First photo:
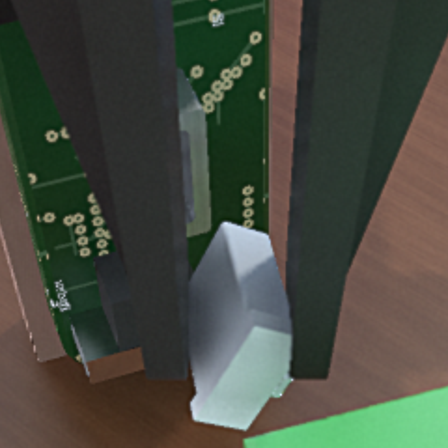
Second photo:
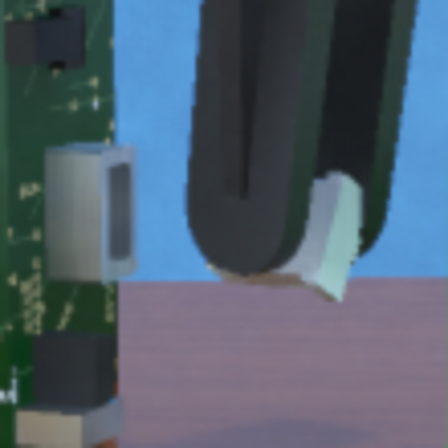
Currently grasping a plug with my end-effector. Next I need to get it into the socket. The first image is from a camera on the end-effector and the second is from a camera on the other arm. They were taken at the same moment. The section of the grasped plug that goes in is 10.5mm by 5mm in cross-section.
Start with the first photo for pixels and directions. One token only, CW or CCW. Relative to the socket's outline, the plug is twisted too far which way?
CW

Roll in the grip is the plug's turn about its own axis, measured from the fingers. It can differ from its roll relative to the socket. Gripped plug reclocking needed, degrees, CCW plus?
+27°

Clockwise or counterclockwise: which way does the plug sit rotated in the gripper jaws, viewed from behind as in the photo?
Clockwise

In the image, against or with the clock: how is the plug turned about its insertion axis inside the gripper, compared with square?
with the clock

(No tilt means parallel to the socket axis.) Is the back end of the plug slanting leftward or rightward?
It slants leftward.

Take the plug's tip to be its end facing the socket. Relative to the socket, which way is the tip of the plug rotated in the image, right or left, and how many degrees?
Right, 8 degrees

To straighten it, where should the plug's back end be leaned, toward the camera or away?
It should be leaned away from the camera.

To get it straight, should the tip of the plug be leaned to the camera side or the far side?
Lean it 3° to the camera side.

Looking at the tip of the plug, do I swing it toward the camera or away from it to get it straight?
Toward

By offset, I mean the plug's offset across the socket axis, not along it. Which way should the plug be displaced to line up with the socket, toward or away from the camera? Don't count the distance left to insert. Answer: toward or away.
toward

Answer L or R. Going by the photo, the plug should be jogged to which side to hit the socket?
L

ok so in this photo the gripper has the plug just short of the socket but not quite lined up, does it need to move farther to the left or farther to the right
farther to the left

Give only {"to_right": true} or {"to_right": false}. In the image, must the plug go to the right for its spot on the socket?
{"to_right": false}
